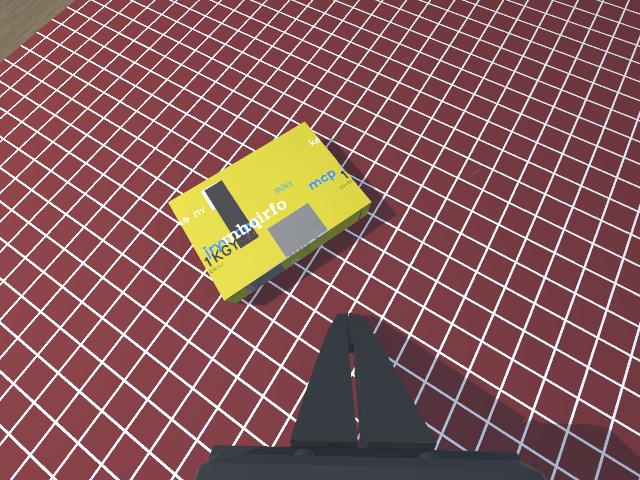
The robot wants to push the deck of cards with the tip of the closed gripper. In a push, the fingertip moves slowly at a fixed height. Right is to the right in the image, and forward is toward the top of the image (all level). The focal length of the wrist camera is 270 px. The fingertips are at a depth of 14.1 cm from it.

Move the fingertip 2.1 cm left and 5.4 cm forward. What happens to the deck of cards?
It slides, and turns counterclockwise by about 10° (seen from above).

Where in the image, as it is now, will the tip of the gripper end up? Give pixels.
[308, 220]

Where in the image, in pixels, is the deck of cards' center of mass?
[271, 208]

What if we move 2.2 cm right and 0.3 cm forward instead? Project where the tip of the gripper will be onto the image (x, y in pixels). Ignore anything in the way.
[390, 310]

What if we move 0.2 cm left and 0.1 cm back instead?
[343, 318]

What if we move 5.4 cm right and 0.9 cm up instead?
[460, 316]

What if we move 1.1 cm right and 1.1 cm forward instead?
[368, 294]

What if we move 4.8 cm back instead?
[351, 422]
